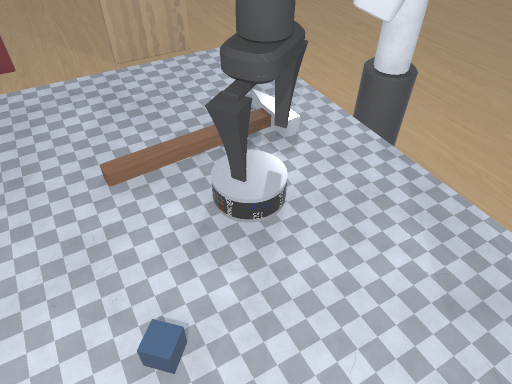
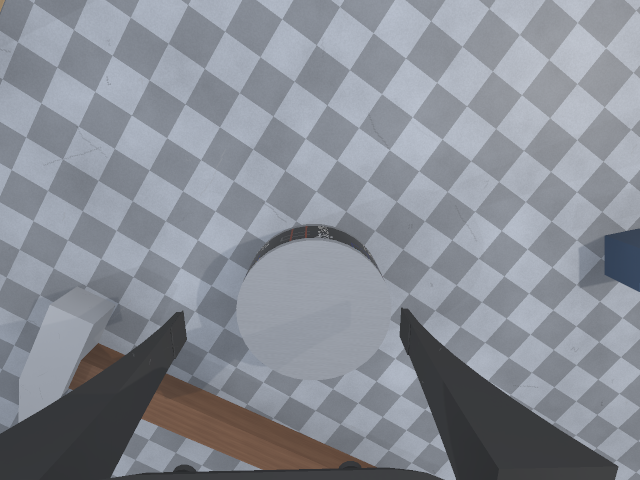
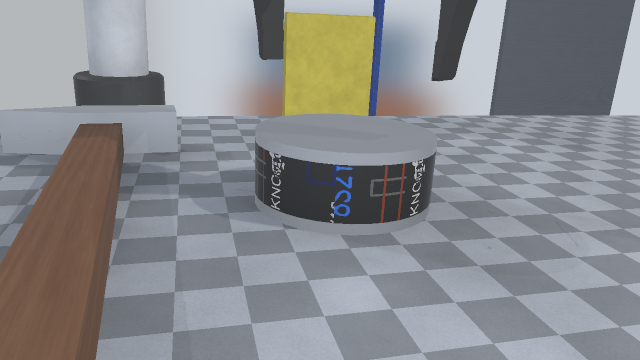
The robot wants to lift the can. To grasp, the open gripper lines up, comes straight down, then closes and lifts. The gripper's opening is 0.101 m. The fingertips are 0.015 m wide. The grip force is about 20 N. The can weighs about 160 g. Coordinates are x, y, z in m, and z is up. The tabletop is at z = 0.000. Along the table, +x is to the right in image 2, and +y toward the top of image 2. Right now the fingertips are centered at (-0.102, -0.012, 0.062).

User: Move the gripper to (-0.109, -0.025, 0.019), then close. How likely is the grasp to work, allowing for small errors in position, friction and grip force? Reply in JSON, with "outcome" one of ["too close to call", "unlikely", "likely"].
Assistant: {"outcome": "unlikely"}

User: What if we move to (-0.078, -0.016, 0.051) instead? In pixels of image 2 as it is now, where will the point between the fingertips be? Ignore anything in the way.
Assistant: (341, 318)

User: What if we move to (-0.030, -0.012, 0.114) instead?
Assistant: (496, 396)

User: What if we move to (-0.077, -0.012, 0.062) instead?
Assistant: (346, 323)
